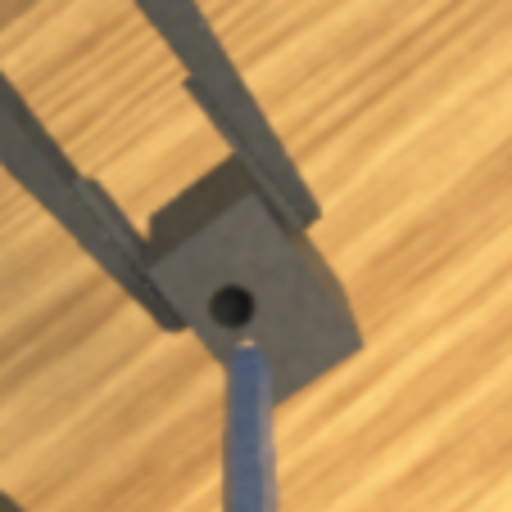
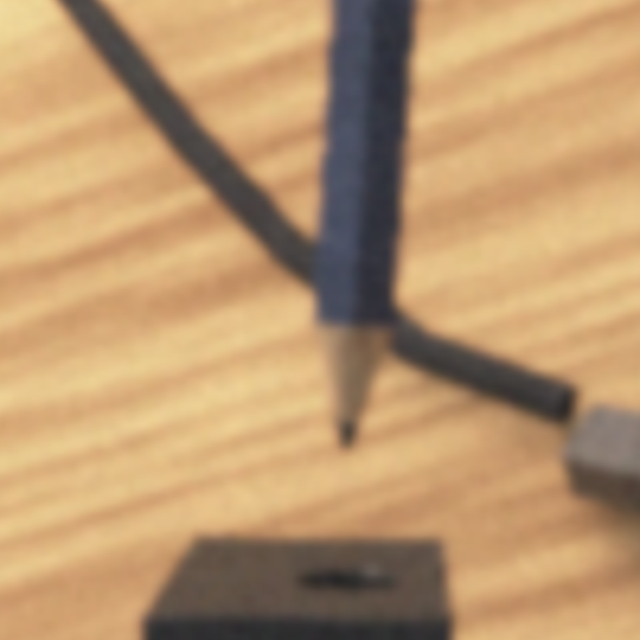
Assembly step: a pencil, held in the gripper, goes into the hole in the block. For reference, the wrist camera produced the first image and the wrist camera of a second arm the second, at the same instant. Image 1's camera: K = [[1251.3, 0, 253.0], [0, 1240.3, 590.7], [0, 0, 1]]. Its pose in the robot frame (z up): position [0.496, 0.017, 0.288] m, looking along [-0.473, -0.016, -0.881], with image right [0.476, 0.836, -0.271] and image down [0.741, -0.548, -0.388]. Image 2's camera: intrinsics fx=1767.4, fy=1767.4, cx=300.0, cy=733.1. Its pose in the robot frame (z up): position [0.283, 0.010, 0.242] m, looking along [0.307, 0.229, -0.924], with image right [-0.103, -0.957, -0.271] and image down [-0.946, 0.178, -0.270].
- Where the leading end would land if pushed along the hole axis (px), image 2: (344, 572)

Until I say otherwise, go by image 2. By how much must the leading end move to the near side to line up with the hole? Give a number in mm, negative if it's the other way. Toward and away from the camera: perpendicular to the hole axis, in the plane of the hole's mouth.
3.1

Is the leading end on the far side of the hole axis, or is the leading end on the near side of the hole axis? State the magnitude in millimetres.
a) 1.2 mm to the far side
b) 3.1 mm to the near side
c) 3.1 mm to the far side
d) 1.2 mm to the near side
c
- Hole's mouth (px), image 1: (231, 308)
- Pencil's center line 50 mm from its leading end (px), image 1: (249, 475)
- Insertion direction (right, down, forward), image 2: [0.00, 0.96, 0.28]

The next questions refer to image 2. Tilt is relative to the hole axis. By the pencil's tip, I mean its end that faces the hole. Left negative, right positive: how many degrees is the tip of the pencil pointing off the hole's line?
-3°

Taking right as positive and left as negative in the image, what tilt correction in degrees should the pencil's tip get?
3°

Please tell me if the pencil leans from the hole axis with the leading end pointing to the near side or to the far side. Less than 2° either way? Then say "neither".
neither
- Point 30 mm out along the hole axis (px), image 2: (351, 222)
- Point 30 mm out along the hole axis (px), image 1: (238, 369)
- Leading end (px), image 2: (345, 451)
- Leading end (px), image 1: (245, 340)
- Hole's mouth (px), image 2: (348, 579)
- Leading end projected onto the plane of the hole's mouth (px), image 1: (243, 319)
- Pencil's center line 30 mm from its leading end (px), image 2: (369, 88)
